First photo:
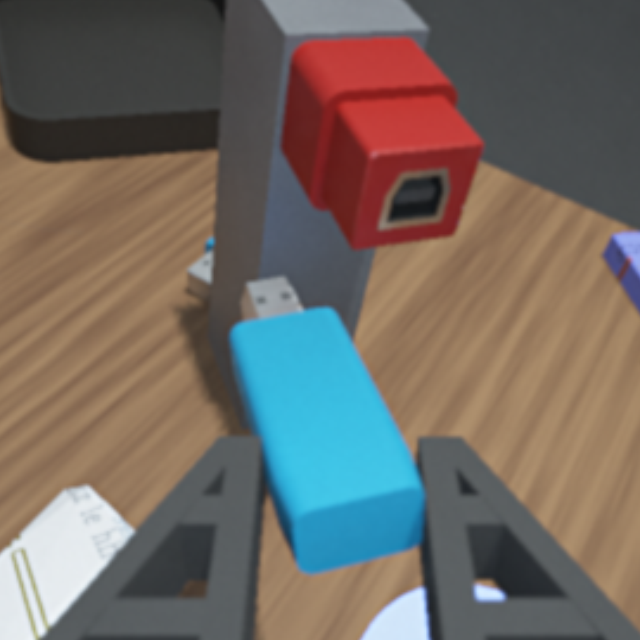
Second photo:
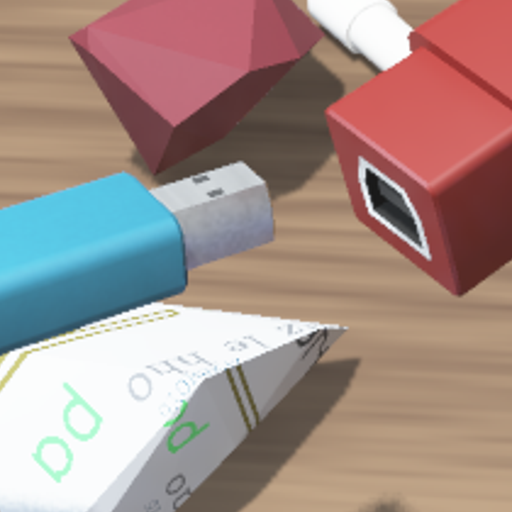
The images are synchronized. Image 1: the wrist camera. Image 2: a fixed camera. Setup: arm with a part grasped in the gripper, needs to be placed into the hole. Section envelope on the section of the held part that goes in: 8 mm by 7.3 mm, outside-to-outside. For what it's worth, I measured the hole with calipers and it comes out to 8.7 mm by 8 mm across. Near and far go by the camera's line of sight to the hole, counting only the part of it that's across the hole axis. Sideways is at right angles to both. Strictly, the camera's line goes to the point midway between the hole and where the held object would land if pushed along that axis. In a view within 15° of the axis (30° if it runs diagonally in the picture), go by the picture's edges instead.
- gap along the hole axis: 3.8 mm
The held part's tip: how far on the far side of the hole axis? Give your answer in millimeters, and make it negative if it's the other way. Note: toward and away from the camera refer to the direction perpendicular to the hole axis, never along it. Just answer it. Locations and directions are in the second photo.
+25.2
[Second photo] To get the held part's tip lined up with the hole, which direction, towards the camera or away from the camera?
towards
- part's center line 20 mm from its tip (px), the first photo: (298, 377)
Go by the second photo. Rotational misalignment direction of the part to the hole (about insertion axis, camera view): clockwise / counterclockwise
counterclockwise
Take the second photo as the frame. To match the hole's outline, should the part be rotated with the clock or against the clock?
with
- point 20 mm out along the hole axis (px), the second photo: (236, 313)
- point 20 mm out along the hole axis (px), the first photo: (479, 288)
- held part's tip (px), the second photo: (257, 198)
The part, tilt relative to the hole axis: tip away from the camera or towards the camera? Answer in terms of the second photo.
away
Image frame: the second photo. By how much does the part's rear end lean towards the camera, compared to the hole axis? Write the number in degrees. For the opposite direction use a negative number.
+6
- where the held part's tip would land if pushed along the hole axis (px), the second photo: (284, 179)
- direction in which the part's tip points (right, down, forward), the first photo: [-0.26, -0.52, 0.81]
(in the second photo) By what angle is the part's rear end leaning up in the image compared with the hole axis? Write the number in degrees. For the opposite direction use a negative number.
+15
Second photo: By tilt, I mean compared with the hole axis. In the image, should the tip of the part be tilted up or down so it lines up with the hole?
up
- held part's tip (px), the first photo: (267, 300)
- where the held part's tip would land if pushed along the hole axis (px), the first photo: (260, 283)
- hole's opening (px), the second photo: (391, 205)
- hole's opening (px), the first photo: (417, 198)
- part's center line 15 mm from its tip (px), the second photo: (131, 239)
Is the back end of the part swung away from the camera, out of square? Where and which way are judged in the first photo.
No
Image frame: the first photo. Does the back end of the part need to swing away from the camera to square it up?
Yes
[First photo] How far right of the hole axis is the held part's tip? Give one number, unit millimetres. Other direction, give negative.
-26.7
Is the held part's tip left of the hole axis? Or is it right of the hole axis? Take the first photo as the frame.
left
